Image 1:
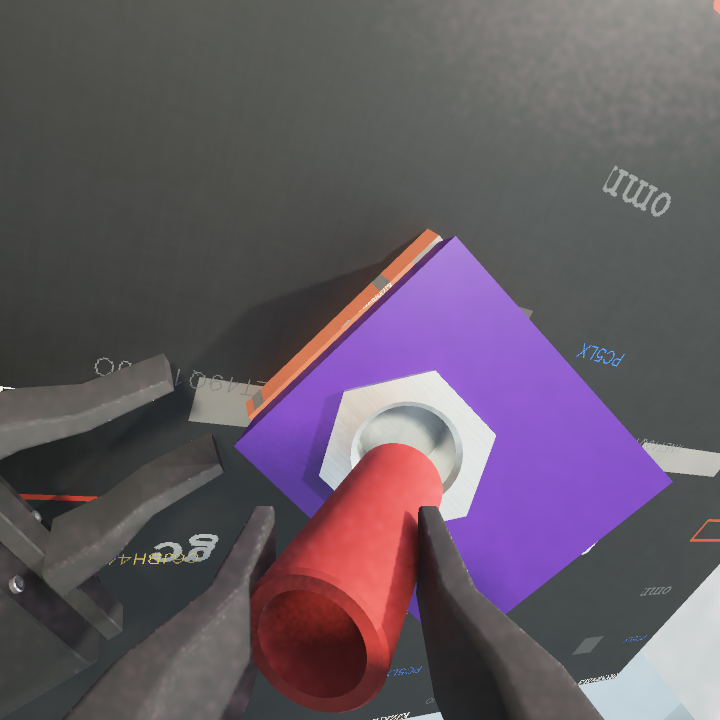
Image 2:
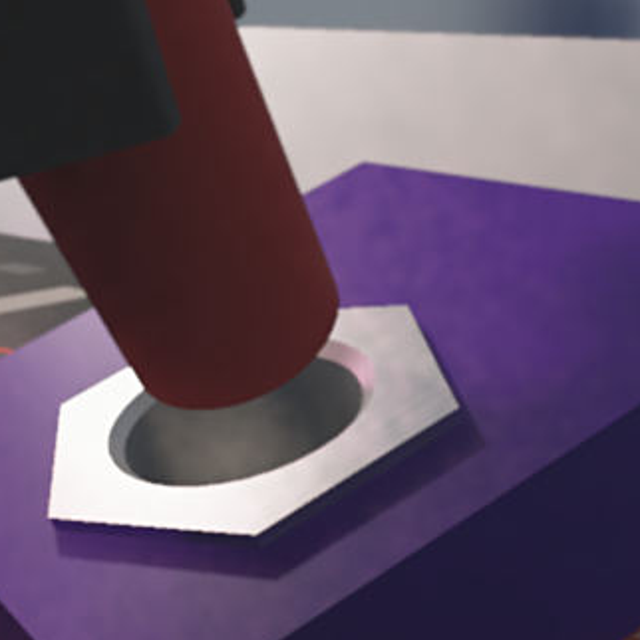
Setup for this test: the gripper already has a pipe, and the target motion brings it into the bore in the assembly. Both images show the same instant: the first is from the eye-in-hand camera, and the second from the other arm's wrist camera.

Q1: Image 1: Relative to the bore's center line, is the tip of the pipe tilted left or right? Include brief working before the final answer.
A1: Tip at (397, 486)
50 mm back along its center line: (337, 596)
If it were straight, that would be at (419, 611)
The difference has a component of 78.0 px left
At about 5.4 px/mm, that's 78.0 / 5.4 = 14.4 mm
Its tail end leans asin(14.4 / 50) = 17° that way, so its tip points right
Answer: right
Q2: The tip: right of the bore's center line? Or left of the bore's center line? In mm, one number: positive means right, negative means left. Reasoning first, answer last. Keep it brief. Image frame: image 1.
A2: Tip at (397, 486), bore at (406, 455)
Gap along the axis ≈ 13.3 mm
Pushed straight in, it lands at (394, 467)
Its miss has a component of 14.7 px left
Scale that way ≈ 3.17 px/mm
Offset = 14.7 / 3.17 = 4.6 mm
Answer: -4.6
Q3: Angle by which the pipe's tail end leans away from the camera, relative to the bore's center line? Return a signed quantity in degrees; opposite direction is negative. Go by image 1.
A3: -5
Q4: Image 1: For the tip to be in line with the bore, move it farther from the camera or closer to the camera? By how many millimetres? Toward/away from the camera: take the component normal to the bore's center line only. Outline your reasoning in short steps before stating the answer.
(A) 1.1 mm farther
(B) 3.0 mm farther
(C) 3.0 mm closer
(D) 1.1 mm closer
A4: Image 1: tip at (397, 486), bore at (406, 455)
Image 2: tip at (231, 326), bore at (236, 406)
Let g be the gap along the axis, d the offset away from image 1's camera, and s the offset to the right in image 1
s ≈ -4.6 mm
In image 1 it looks 7.7 mm out along the axis: 0.39 g + 0.92 d + 0.04 s = 7.7
In image 2 it looks 9.3 mm out along the axis: 0.88 g - 0.05 d + 0.48 s = 9.3
Solving: g = 13.2 mm, d = 3.0 mm
Answer: C
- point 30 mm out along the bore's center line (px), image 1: (418, 502)
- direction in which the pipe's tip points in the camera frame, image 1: [0.30, -0.15, 0.94]
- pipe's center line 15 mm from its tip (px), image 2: (186, 234)
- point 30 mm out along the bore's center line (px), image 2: (167, 192)
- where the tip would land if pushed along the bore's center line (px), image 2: (260, 418)
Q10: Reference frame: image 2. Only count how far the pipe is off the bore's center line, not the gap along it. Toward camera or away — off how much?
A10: 4.9 mm toward the camera.
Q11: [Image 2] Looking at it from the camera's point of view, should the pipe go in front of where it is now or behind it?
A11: behind
